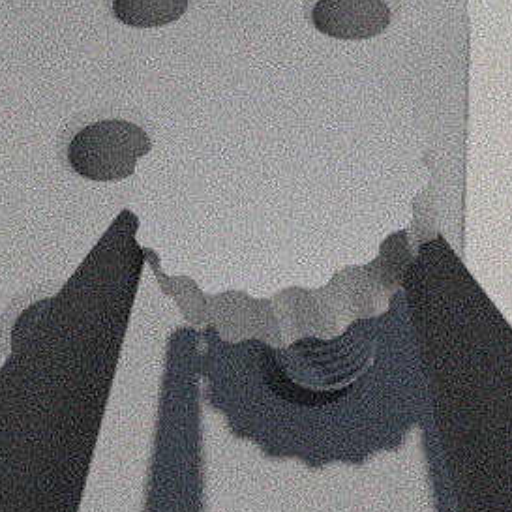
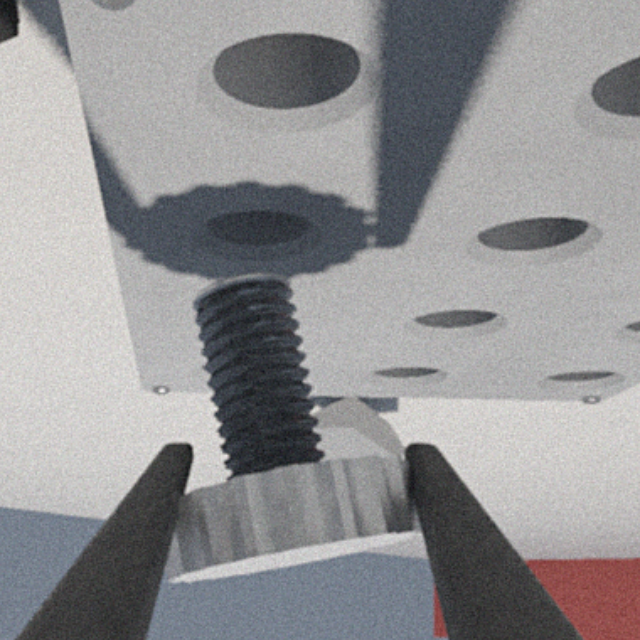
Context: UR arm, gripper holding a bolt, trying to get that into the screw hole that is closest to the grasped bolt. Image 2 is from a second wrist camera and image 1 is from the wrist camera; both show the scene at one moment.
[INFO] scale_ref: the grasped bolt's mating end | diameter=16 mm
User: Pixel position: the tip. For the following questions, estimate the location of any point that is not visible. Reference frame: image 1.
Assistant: x=326, y=348
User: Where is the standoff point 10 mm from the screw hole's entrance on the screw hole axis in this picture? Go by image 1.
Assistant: x=311, y=323
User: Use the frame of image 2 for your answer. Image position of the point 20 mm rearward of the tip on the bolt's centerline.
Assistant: x=265, y=415
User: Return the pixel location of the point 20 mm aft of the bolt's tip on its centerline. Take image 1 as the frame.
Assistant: x=304, y=274
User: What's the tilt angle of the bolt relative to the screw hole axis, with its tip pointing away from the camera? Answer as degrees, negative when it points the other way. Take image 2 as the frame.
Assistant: 1
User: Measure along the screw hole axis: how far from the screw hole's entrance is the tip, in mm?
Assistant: 10.5 mm
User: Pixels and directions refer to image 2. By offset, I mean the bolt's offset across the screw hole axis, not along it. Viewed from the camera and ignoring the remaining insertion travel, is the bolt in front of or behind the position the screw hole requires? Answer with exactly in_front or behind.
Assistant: in_front
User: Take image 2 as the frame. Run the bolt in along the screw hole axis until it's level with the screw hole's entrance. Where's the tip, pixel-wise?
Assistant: x=242, y=225
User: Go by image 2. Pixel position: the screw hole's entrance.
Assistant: x=257, y=237
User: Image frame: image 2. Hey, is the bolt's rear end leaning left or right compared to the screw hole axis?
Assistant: right
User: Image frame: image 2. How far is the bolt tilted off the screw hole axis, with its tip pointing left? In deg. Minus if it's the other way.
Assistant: 12
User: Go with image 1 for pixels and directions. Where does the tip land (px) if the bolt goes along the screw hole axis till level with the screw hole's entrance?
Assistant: x=323, y=382
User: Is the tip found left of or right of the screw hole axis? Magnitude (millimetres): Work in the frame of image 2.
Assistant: 2.5 mm left
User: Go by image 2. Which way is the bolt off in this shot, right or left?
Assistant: It's off to the left.
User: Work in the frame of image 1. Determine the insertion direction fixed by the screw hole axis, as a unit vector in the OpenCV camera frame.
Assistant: [0.09, 0.58, 0.81]
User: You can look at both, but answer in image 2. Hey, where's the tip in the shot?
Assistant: x=240, y=291
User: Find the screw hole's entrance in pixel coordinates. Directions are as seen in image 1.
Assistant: x=309, y=356
